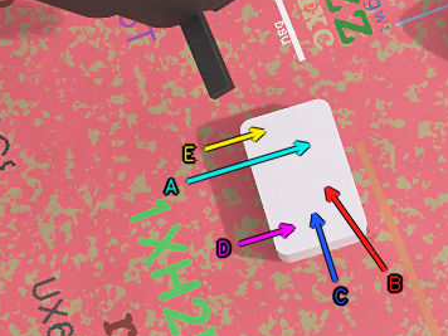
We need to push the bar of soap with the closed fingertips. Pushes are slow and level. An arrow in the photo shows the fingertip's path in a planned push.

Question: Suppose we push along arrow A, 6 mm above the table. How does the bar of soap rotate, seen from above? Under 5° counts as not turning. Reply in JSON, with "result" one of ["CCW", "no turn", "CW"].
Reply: {"result": "CW"}

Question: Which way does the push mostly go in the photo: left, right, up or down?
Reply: right

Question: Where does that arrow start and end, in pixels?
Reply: From (188, 181) to (307, 145)
